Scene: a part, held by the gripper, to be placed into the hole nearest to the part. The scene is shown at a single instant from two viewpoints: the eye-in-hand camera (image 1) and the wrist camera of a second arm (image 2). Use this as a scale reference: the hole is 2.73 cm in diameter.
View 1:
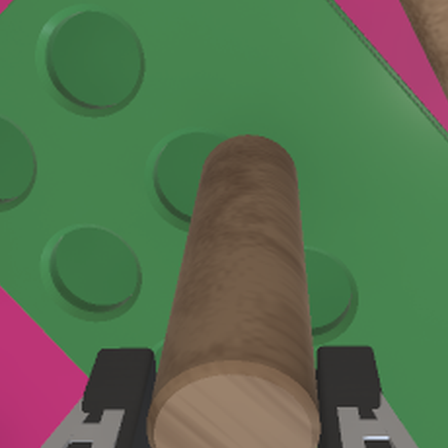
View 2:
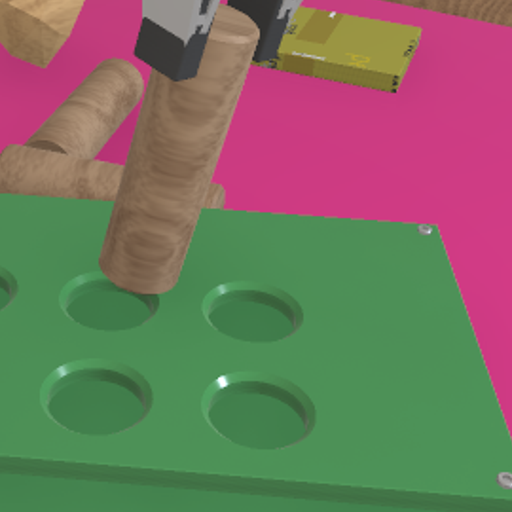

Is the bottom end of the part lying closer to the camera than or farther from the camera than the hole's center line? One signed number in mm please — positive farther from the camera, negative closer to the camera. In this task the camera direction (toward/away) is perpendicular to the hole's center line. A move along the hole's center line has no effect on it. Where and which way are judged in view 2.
12

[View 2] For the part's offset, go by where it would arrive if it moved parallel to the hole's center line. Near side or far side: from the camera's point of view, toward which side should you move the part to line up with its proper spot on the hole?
Near side

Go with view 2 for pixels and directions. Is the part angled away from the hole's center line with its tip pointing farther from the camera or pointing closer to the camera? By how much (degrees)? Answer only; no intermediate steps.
0.6 degrees farther

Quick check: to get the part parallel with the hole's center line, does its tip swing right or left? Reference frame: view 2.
Right

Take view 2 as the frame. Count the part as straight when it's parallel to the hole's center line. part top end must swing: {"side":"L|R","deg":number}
{"side":"L","deg":11.0}

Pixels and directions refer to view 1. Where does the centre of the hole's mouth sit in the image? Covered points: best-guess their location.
[198, 181]

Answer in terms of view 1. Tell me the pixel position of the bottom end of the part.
[249, 177]

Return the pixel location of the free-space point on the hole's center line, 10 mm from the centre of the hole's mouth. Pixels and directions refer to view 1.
[189, 193]

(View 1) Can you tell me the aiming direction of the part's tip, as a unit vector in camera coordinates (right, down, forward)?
[-0.01, -0.35, 0.94]

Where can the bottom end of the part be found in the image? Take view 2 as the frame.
[137, 271]

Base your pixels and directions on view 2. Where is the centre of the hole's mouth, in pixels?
[109, 299]

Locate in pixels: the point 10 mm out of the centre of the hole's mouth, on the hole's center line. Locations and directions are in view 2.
[110, 273]

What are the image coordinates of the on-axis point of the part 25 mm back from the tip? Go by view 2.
[157, 207]

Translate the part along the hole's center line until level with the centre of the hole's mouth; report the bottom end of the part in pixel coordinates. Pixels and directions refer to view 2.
[136, 277]

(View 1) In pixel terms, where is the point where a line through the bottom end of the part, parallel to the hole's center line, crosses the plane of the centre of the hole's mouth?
[250, 174]
